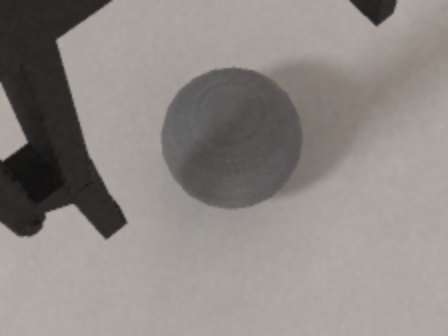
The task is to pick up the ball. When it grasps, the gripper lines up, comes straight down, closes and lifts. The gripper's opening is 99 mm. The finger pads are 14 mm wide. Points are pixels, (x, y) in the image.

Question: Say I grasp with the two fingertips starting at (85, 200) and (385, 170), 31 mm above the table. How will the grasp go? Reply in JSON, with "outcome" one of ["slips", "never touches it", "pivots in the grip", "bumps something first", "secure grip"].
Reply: {"outcome": "slips"}
